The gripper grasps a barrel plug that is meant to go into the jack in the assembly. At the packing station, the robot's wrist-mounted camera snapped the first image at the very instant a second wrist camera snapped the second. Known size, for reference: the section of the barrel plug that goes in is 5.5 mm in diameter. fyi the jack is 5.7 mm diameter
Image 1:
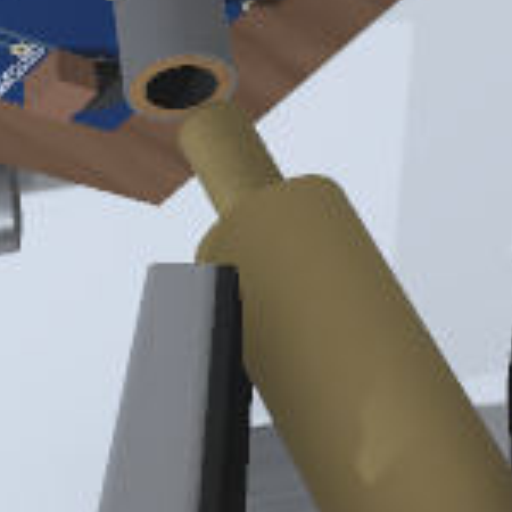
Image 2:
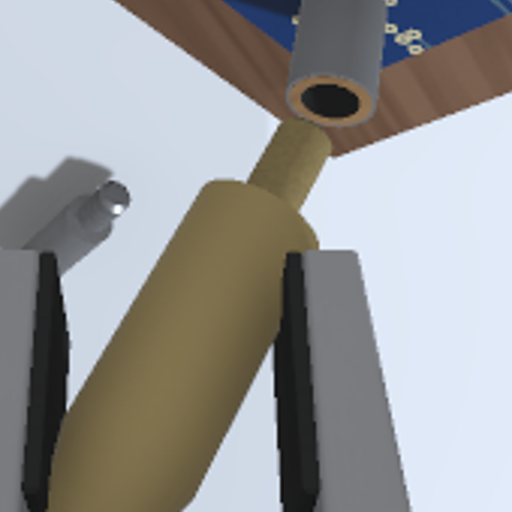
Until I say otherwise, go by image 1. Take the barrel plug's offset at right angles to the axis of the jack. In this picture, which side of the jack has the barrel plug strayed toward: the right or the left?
It has strayed toward the right.
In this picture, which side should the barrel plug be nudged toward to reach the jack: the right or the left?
It should be nudged toward the left.
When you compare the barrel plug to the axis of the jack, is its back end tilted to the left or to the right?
Right
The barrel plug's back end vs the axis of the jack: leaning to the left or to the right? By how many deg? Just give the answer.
Right, 17 deg
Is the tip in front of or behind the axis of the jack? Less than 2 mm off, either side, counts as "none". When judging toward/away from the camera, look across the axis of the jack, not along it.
none
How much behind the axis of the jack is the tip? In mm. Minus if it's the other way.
-0.5
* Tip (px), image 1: (207, 118)
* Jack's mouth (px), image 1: (181, 87)
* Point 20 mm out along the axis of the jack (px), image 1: (214, 321)
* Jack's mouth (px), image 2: (330, 101)
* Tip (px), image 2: (308, 131)
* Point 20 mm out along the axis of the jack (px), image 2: (303, 290)
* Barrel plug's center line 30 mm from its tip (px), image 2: (155, 407)
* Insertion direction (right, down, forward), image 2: [0.20, -0.76, 0.62]
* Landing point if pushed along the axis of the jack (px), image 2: (313, 101)
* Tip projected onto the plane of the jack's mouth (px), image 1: (201, 80)
